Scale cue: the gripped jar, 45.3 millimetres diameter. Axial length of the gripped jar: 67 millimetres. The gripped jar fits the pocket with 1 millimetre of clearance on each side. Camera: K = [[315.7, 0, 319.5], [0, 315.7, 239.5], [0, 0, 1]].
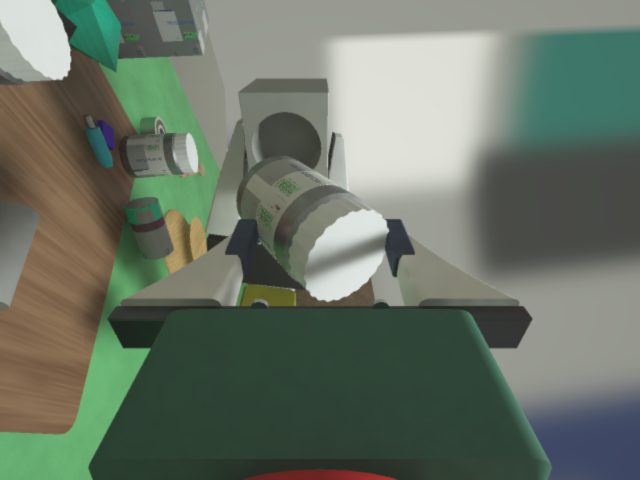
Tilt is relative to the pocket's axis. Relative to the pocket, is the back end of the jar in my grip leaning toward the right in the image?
Yes
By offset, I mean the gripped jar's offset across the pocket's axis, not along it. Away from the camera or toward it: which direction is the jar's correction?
Toward the camera.
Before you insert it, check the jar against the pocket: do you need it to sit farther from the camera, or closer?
Closer
